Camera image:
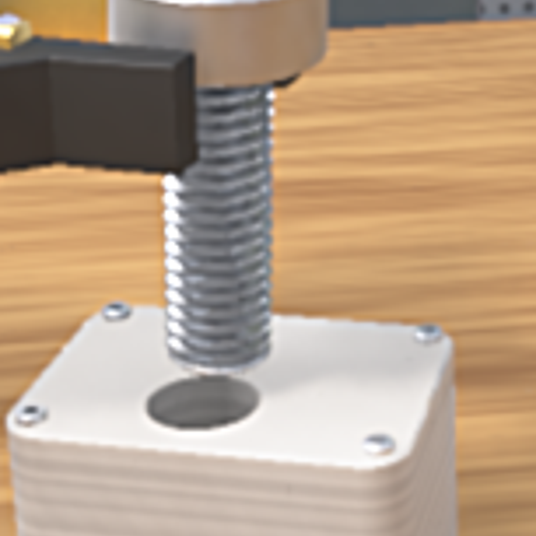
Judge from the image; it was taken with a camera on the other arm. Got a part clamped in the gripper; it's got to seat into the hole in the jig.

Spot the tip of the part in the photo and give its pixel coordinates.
x=218, y=351

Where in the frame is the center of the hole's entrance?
x=203, y=402

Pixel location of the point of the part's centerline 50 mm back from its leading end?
x=218, y=103

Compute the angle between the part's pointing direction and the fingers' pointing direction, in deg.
93 degrees

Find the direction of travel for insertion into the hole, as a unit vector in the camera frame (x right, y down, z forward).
[0.03, 0.95, 0.30]

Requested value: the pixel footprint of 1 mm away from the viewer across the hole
2.6

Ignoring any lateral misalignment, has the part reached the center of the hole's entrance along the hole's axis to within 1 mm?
No

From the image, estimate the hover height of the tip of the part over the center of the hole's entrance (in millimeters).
7.2 mm

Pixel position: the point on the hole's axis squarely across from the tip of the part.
x=200, y=367

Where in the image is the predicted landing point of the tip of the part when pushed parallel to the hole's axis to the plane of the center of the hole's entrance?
x=221, y=386

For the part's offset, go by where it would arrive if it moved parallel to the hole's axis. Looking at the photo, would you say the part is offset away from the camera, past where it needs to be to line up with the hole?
Yes

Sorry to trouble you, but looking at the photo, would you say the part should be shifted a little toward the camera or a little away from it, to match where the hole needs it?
toward

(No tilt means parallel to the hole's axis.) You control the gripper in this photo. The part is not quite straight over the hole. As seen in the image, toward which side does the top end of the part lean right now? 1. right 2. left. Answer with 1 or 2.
1

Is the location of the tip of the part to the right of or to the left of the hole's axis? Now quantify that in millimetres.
Right, 3.5 mm

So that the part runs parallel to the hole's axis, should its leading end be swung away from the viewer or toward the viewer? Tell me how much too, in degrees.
Toward, 3 degrees

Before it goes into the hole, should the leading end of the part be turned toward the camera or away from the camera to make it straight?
toward

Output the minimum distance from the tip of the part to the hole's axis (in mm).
6.8 mm
